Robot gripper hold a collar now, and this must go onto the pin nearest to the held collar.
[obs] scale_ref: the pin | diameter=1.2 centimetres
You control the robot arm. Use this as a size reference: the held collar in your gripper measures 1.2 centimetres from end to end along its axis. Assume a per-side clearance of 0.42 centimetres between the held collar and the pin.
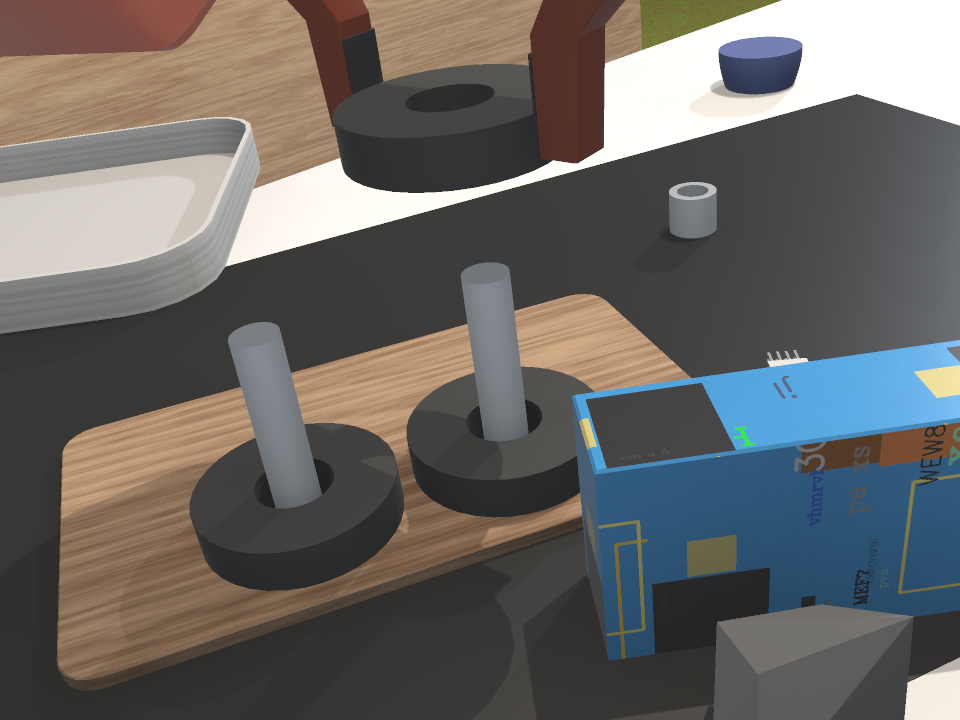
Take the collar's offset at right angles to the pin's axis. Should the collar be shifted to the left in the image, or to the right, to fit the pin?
It should be shifted to the right.
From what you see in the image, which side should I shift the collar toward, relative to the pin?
The right
